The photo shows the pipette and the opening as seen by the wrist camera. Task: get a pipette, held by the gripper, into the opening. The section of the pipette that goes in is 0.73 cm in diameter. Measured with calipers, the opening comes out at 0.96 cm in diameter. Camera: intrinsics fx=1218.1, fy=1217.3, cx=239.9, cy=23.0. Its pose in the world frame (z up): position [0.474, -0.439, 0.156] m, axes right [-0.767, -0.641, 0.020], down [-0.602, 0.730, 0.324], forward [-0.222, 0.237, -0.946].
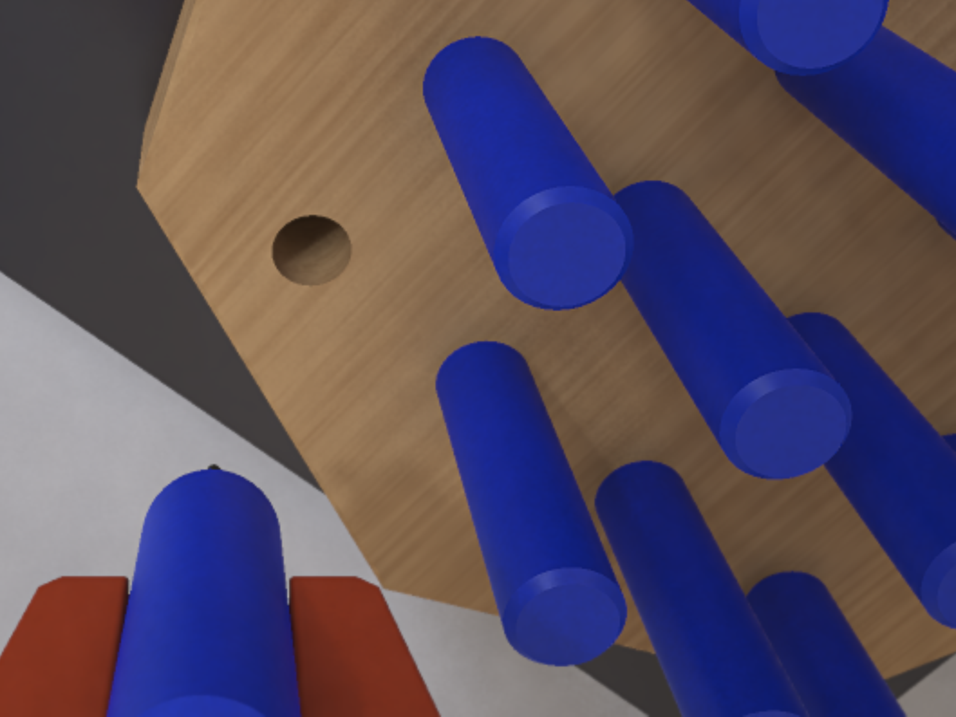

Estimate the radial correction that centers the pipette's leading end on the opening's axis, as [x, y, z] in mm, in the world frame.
[-3.8, -13.8, 0.0]

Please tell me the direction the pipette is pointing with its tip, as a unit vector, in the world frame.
[-0.24, 0.27, -0.93]

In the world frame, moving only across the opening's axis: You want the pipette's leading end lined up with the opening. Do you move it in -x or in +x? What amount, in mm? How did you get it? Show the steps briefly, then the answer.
Move right ≈ 12.3 mm, along [-0.72, -0.69, 0.00]
Move away from the camera ≈ -7.3 mm, along [-0.69, 0.72, 0.00]
x: 12.3 × -0.72 + -7.3 × -0.69 = -3.8 mm
Answer: -x, 3.8 mm

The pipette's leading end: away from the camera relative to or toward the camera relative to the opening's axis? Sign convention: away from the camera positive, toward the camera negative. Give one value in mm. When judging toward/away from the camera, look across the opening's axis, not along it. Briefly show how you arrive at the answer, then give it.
Tip at (214, 471), opening at (311, 250)
Gap along the axis ≈ 29.2 mm
Pushed straight in, it lands at (214, 310)
Its miss has a component of 52.8 px away from the camera
Scale that way ≈ 7.24 px/mm
Offset = 52.8 / 7.24 = 7.3 mm
Answer: 7.3

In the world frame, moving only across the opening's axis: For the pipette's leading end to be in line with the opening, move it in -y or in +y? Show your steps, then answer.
Move right ≈ 12.3 mm, along [-0.72, -0.69, 0.00]
Move away from the camera ≈ -7.3 mm, along [-0.69, 0.72, 0.00]
y: 12.3 × -0.69 + -7.3 × 0.72 = -13.7 mm
Answer: -y

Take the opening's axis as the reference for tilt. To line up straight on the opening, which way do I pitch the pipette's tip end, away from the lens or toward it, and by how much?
Toward the lens, 21°

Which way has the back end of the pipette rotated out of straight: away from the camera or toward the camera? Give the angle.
Toward the camera, 21°
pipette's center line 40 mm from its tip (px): (206, 672)
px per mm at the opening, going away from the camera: 7.4
